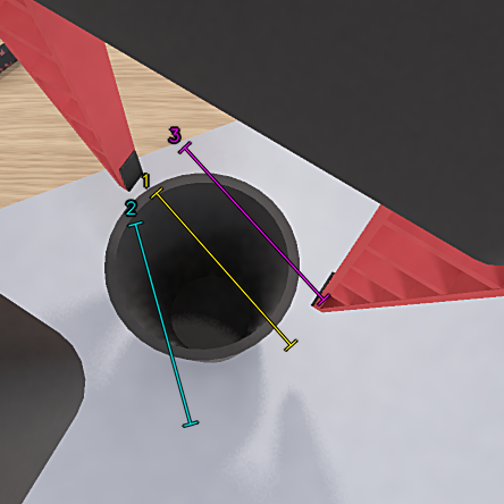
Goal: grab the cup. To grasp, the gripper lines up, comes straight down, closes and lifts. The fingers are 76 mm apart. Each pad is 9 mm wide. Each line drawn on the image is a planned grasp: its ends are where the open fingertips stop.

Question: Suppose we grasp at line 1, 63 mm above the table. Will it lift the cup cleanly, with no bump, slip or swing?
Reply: Yes
